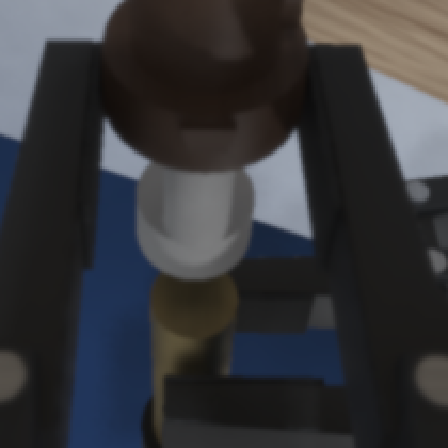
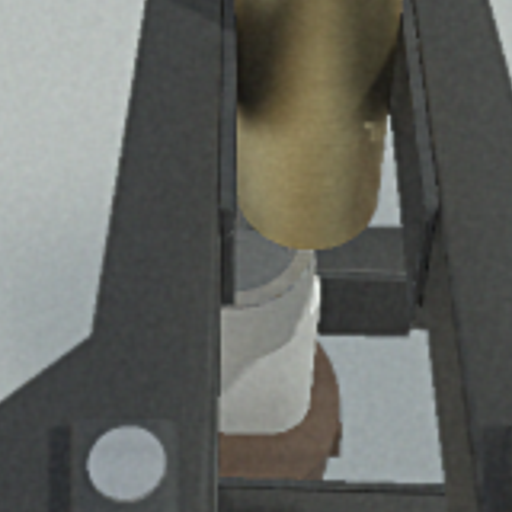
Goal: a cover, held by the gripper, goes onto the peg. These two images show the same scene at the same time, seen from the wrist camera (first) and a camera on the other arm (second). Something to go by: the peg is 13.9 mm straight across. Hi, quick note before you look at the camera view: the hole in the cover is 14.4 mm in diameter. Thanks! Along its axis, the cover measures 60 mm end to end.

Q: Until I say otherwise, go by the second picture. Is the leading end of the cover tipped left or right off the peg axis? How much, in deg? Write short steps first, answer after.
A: Leading end at [230, 233]
50 mm back along its center line: [227, 466]
If it were straight, that would be at [234, 460]
The difference has a component of 6.9 px left
At about 7.71 px/mm, that's 6.9 / 7.71 = 0.9 mm
Its rear end leans asin(0.9 / 50) = 1° that way, so its leading end points right
=> 1° right

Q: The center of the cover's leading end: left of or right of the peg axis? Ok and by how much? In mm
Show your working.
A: Leading end at [230, 233], peg at [308, 191]
Gap along the axis ≈ 7.2 mm
Pushed straight on, it lands at [229, 189]
Its miss has a component of 78.7 px left
Scale that way ≈ 10.17 px/mm
Offset = 78.7 / 10.17 = 7.7 mm
=> 7.7 mm left

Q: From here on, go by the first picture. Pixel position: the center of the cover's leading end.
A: [193, 230]

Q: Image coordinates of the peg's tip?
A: [193, 297]

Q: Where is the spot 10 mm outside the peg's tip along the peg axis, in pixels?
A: [195, 264]

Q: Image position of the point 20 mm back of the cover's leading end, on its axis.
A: [198, 151]

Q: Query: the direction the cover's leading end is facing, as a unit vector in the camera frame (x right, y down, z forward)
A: [-0.02, 0.72, 0.69]

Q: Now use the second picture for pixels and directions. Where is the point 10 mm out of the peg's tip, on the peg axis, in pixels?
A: [305, 250]

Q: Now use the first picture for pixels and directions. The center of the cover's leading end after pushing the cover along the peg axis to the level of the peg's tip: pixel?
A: [192, 254]

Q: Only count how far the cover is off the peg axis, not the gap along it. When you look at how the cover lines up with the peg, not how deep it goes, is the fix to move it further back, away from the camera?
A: No

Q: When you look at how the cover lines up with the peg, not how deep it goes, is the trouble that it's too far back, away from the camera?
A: Yes

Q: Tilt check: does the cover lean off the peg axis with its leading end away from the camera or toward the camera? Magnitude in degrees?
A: 1° toward

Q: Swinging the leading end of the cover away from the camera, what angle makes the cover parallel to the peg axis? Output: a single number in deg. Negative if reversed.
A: 1
